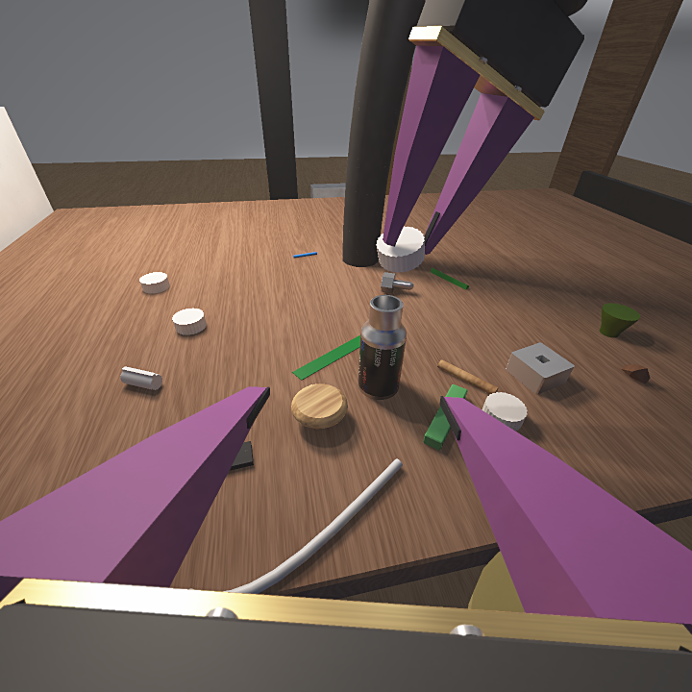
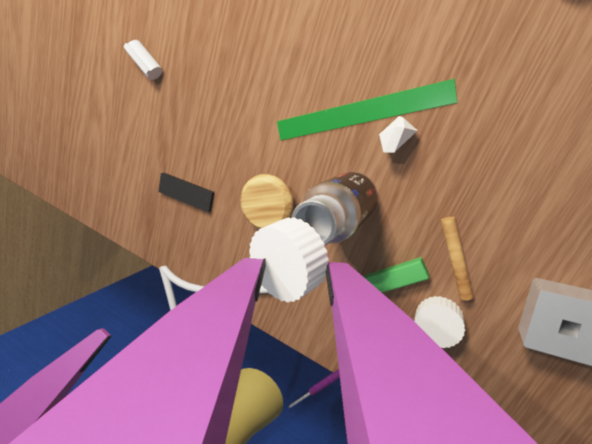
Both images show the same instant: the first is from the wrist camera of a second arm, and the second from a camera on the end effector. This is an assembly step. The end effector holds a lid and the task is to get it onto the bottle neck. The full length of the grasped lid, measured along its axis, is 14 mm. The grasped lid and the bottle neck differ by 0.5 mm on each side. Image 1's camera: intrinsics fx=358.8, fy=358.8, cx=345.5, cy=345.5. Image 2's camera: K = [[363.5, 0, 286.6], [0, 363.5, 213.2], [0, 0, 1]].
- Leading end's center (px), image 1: (401, 257)
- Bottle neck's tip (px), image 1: (386, 302)
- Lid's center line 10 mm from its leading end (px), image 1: (400, 245)
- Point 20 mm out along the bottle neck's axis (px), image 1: (388, 279)
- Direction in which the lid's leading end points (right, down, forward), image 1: [0.20, 0.60, 0.78]
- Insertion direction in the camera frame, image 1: [-0.02, 0.79, 0.62]
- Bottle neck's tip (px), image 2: (312, 224)
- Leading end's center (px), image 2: (298, 253)
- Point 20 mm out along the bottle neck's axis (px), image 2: (298, 234)
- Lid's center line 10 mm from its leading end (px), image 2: (283, 261)
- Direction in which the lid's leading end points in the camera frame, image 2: [0.67, -0.27, 0.70]
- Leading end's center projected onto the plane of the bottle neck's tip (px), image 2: (324, 231)
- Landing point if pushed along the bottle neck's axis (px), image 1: (396, 302)

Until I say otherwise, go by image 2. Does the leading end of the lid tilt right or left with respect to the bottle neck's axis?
Right

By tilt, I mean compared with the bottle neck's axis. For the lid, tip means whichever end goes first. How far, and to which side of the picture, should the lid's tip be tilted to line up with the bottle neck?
18° to the left

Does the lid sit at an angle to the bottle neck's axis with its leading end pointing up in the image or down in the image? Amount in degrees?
Up, 6°

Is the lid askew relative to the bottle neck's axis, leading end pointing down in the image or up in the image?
Up

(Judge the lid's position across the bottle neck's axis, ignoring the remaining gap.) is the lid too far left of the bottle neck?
no

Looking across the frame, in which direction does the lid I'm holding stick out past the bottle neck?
To the right.

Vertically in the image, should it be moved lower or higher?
Higher

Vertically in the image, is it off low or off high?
Low
